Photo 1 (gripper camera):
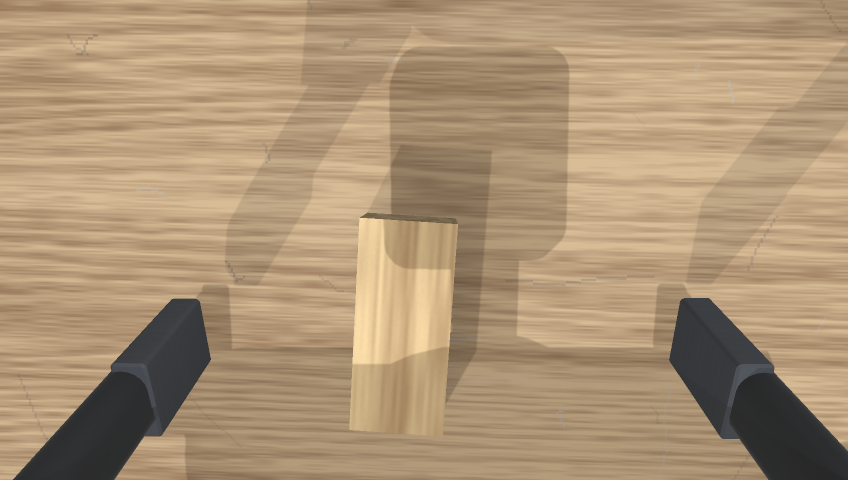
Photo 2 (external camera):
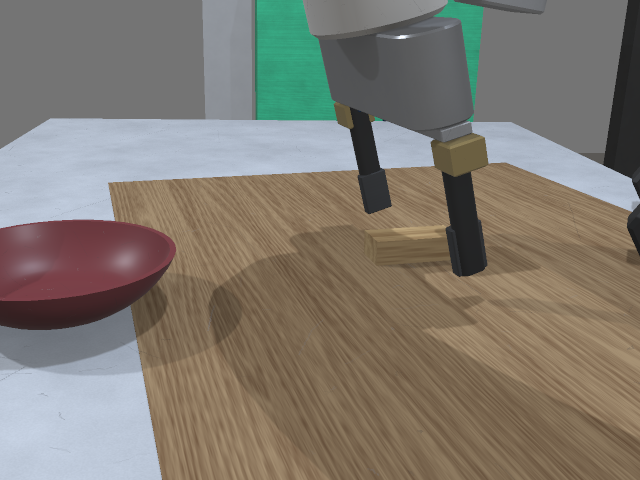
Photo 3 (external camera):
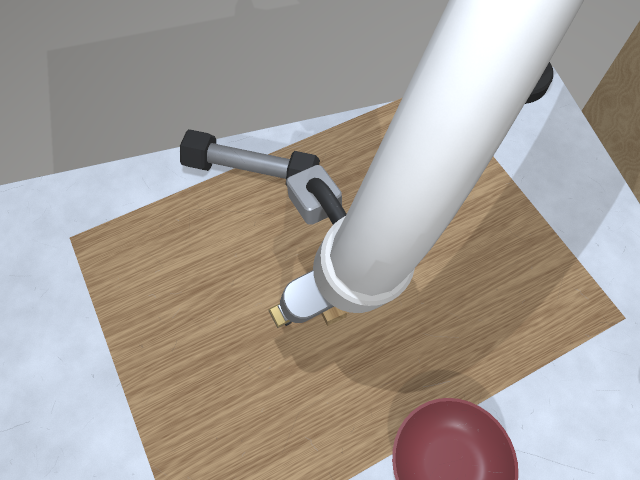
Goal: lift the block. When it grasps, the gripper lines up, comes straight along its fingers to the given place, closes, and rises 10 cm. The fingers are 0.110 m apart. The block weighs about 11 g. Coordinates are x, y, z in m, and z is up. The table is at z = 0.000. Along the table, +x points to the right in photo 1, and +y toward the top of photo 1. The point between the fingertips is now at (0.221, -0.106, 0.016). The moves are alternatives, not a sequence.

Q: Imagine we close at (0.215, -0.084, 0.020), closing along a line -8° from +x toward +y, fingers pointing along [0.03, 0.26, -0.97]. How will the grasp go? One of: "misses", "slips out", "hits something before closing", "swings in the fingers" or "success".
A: misses

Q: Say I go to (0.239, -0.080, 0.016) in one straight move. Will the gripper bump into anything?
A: No.

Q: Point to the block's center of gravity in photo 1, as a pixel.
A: (403, 321)
